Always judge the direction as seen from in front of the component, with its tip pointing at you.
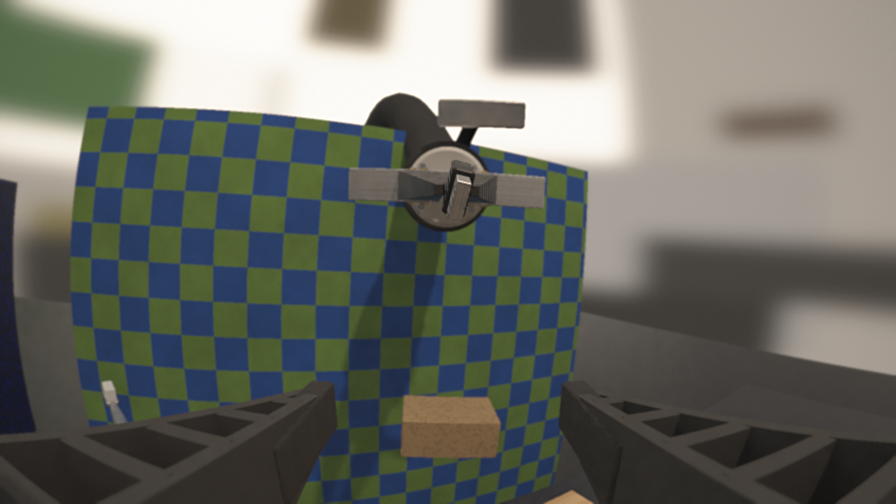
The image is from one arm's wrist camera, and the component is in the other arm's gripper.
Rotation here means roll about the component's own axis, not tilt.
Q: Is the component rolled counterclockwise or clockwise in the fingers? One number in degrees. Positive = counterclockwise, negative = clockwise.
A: -11.0

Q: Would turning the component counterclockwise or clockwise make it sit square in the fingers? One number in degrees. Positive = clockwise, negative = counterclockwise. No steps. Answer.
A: -11.0

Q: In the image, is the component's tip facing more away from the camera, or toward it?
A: Toward
